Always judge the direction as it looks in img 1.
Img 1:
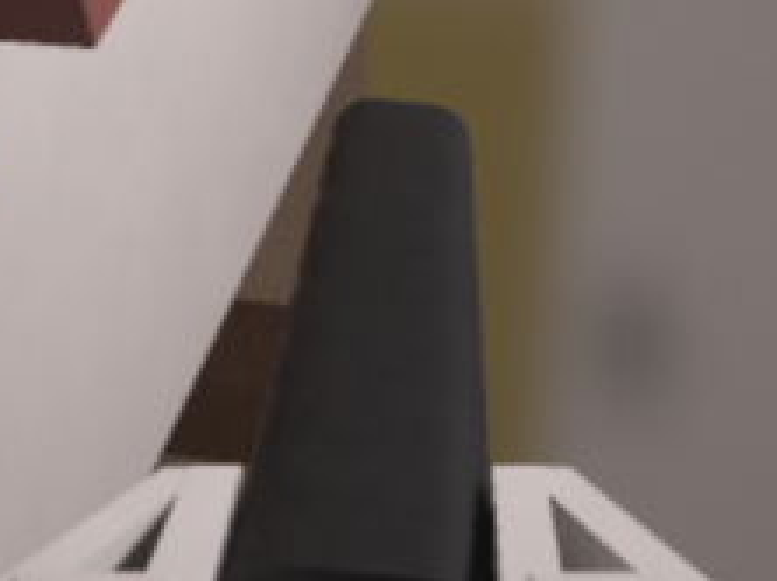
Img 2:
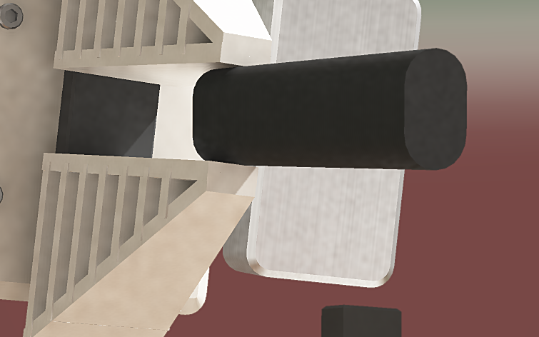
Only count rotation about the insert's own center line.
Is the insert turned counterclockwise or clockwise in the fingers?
clockwise

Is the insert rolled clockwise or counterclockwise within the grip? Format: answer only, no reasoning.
clockwise
